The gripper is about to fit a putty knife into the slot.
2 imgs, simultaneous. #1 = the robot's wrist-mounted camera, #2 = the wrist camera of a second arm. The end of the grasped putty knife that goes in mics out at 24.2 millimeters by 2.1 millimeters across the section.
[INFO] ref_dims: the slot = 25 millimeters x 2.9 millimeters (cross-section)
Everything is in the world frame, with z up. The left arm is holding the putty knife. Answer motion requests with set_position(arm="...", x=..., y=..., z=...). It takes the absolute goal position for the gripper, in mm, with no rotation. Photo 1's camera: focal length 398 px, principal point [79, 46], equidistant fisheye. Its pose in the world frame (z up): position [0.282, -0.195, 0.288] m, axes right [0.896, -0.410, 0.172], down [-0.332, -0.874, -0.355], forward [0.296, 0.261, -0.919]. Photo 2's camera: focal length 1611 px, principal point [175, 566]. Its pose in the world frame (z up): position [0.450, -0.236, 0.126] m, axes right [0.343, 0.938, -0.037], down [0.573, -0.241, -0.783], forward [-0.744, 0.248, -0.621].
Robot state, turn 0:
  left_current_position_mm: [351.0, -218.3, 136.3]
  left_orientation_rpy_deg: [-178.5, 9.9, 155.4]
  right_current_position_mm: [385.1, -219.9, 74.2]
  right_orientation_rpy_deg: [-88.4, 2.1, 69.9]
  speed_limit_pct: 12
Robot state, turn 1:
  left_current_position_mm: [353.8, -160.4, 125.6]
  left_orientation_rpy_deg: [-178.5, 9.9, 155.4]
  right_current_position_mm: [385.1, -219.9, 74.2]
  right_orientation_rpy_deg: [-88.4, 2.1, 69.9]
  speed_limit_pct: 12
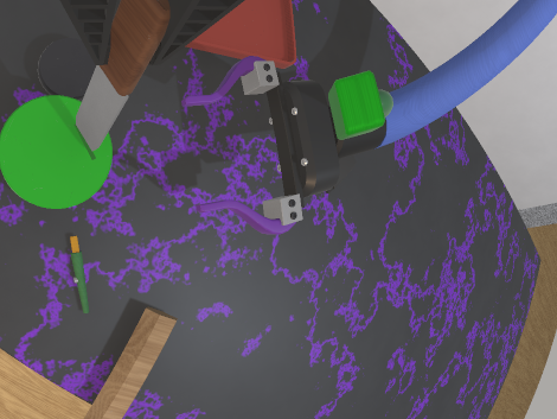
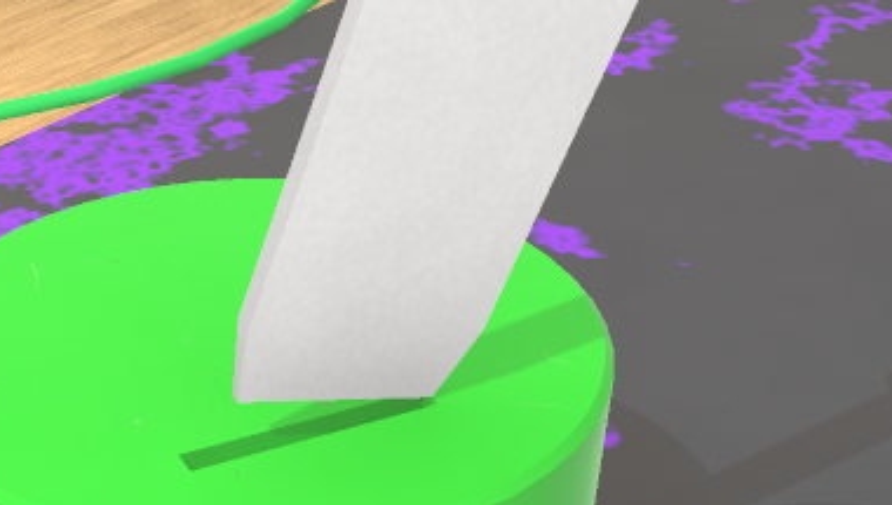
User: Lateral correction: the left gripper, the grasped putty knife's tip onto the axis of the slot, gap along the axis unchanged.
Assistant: set_position(arm="left", x=353.7, y=-162.8, z=125.6)
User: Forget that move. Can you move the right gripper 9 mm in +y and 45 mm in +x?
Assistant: set_position(arm="right", x=430.1, y=-210.9, z=74.2)
